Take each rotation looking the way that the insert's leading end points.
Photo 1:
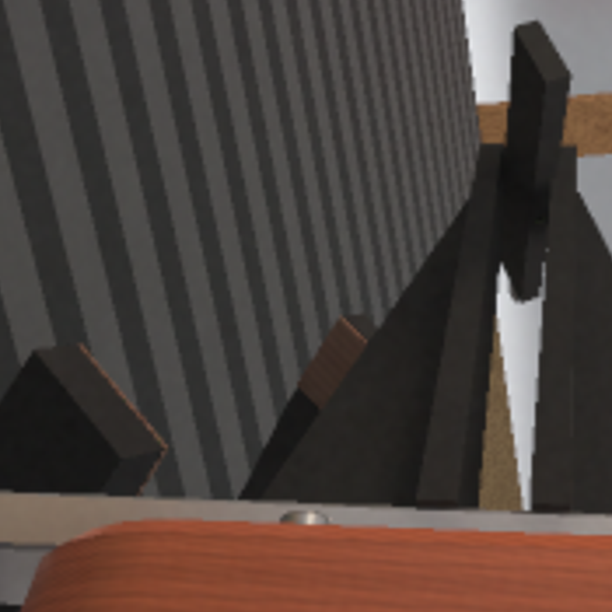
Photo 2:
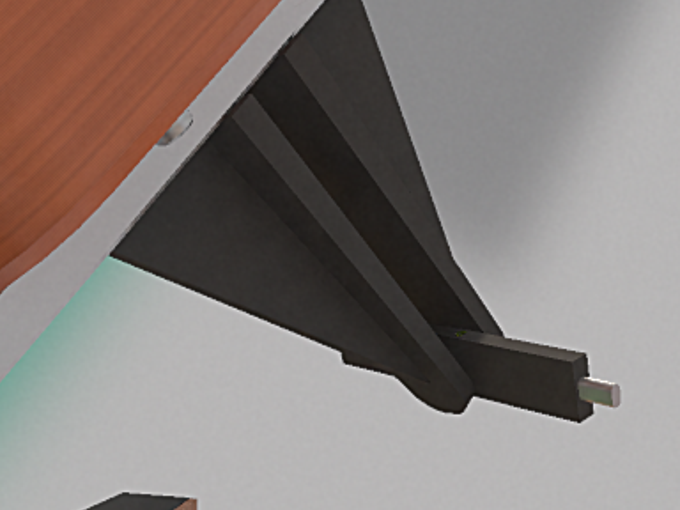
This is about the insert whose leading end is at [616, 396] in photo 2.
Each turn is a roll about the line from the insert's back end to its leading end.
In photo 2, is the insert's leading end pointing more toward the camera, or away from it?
toward

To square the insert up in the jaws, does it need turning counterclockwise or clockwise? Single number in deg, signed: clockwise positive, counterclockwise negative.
27
